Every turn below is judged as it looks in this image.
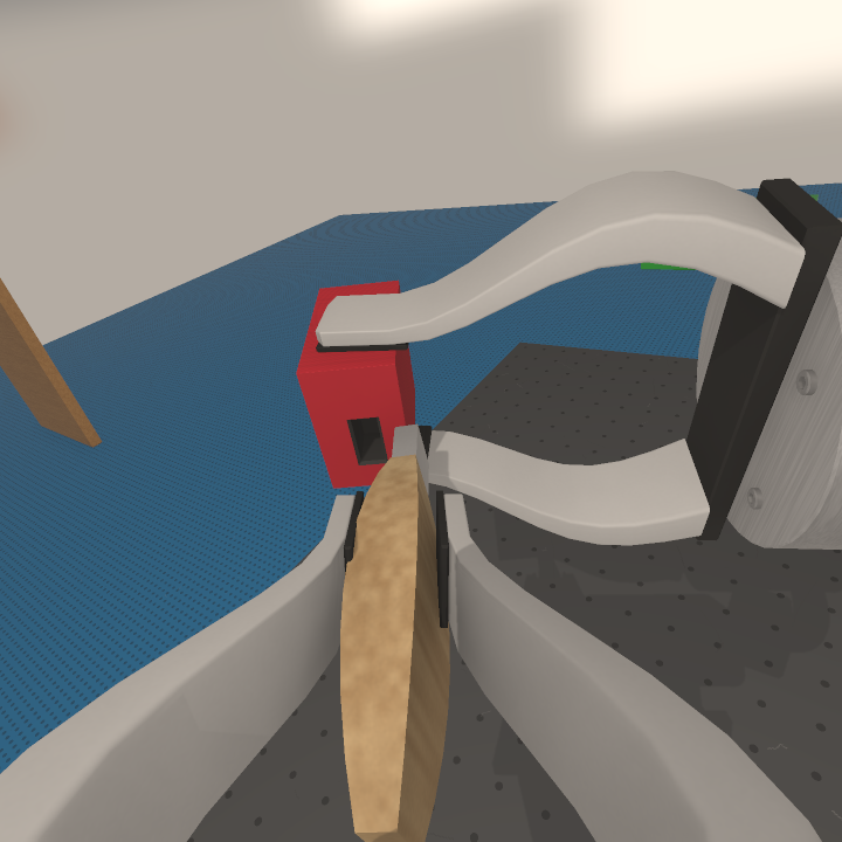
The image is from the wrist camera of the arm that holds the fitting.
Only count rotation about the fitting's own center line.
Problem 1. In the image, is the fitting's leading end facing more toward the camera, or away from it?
away

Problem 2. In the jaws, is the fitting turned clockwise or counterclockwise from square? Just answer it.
counterclockwise

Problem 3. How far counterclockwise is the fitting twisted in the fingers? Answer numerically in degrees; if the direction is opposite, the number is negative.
12
